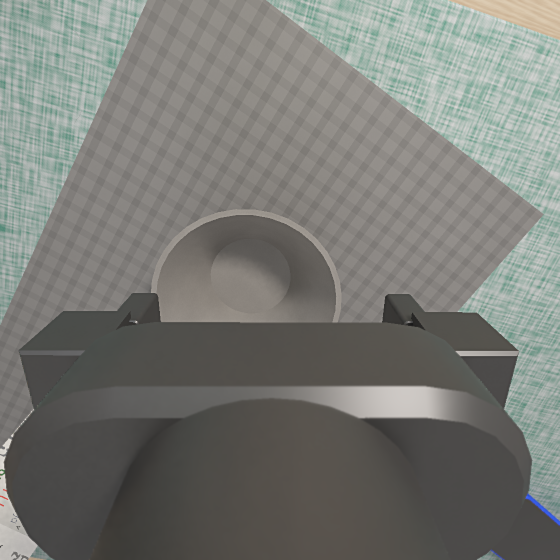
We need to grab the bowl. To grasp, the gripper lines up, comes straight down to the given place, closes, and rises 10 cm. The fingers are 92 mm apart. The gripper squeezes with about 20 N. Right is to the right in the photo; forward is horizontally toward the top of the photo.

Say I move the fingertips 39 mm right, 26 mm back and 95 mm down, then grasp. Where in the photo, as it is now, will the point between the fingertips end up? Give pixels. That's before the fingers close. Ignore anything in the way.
(331, 285)

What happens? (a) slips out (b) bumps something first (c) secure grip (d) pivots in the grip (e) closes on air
d
